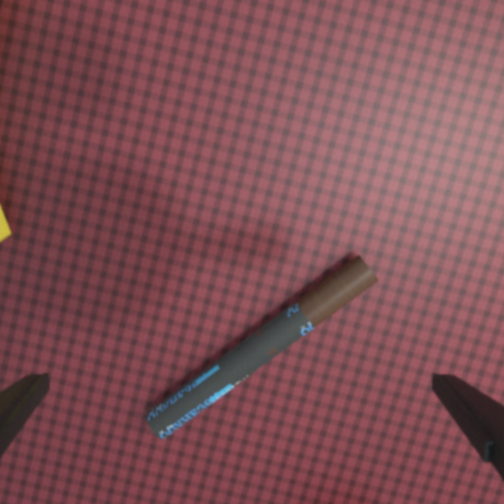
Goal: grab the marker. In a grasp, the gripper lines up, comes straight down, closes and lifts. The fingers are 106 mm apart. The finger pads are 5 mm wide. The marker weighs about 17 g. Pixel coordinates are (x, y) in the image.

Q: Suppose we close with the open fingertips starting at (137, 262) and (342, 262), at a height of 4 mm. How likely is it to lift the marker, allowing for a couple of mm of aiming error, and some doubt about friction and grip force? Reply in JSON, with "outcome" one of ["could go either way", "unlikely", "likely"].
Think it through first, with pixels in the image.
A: Way in: a finger hits the marker at (354, 270).
Answer: {"outcome": "unlikely"}
